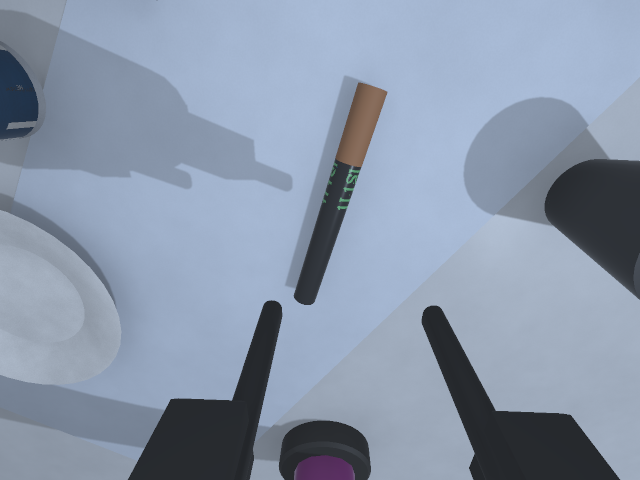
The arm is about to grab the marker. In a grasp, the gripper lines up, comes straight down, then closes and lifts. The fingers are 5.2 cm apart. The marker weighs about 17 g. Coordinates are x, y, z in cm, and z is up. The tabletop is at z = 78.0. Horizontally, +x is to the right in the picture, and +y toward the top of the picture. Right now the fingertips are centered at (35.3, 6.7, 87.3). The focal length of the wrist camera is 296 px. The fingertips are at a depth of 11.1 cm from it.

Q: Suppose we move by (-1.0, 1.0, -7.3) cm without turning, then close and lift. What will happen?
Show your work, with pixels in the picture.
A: Open fingertips: (282, 216) and (371, 219)
Their height above the table: 2.0 cm
Way in: clear.
Between the pads: nothing. They close 0.4 cm short of it.
Answer: The fingers miss it, and close on air.
